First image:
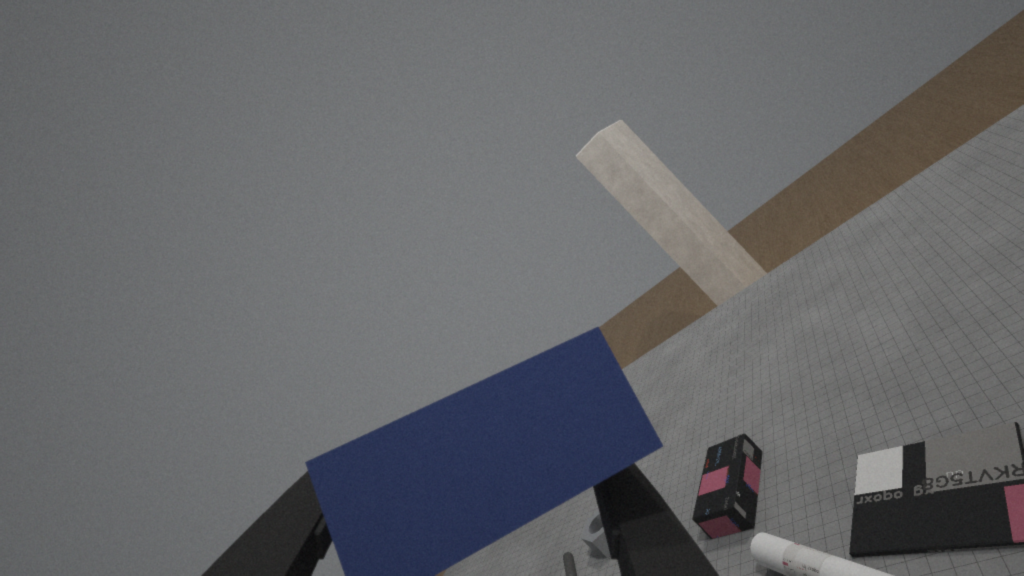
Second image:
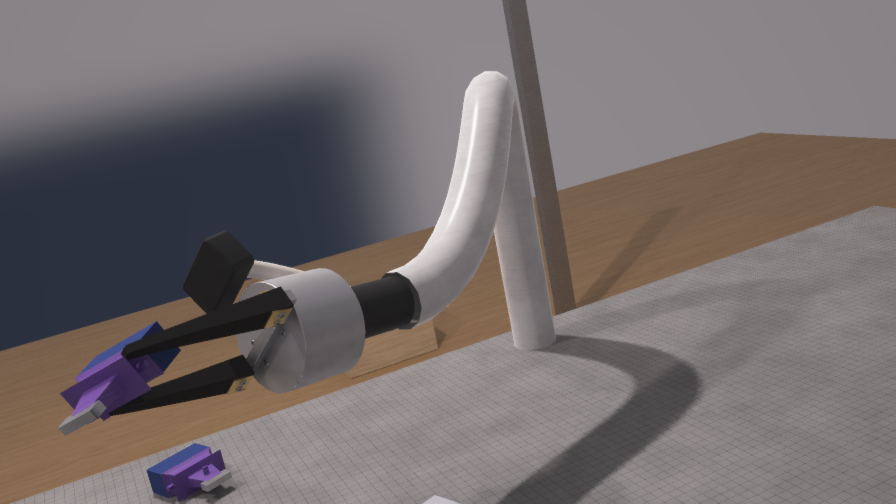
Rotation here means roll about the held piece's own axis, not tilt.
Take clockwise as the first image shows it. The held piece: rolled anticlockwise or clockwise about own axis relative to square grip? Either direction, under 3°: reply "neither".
anticlockwise
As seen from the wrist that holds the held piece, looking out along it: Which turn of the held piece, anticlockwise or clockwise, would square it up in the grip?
clockwise
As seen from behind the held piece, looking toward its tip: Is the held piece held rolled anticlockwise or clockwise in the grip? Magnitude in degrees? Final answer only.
anticlockwise, 26.2°
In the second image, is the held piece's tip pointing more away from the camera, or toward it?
toward
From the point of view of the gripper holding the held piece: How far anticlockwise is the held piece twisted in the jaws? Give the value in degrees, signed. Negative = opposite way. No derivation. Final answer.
26.2
